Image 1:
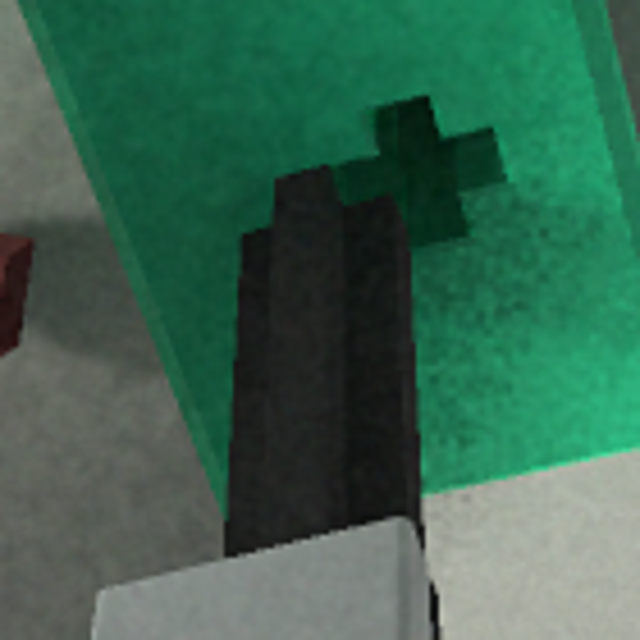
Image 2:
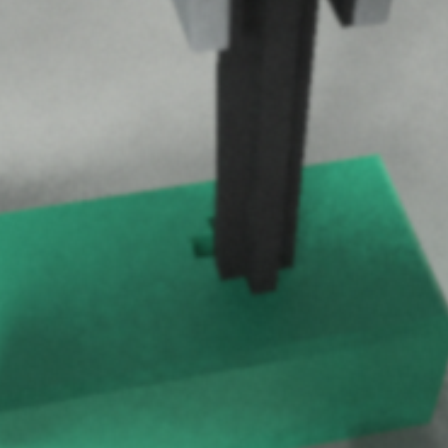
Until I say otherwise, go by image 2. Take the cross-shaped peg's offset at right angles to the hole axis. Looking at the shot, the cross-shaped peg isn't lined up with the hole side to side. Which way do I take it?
Left
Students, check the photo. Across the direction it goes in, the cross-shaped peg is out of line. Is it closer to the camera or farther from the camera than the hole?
Closer
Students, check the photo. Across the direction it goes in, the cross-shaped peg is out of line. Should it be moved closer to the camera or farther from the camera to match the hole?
Farther
